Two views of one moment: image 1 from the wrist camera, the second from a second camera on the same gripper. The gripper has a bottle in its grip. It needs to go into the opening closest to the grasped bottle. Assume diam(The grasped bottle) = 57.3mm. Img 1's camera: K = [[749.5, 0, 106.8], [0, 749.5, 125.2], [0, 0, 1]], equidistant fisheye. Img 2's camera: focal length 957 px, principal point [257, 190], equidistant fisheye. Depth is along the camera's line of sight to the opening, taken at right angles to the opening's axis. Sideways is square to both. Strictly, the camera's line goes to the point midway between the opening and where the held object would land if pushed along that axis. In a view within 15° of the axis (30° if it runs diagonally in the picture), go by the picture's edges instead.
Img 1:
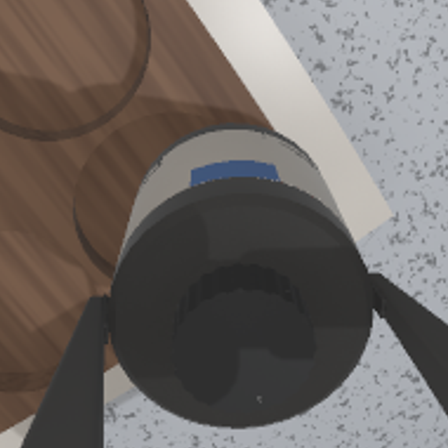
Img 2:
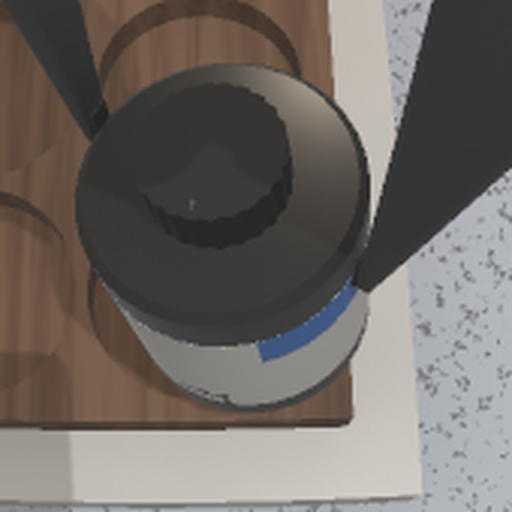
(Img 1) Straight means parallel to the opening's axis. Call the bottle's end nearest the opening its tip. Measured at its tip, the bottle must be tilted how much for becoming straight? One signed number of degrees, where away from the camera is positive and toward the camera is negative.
-4°

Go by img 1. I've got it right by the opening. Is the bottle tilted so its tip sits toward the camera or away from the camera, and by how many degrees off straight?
Tip away from the camera, 4°

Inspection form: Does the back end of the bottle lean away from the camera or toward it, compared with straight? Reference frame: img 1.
The back end leans 4° toward the camera.

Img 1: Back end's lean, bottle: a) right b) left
b

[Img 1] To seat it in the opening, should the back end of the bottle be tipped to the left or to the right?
right

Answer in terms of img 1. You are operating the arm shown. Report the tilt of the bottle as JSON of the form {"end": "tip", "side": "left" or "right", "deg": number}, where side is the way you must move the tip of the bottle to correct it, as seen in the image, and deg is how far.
{"end": "tip", "side": "left", "deg": 8}

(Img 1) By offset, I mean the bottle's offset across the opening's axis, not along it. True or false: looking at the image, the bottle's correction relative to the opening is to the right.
False

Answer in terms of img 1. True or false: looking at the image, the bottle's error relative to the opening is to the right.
True
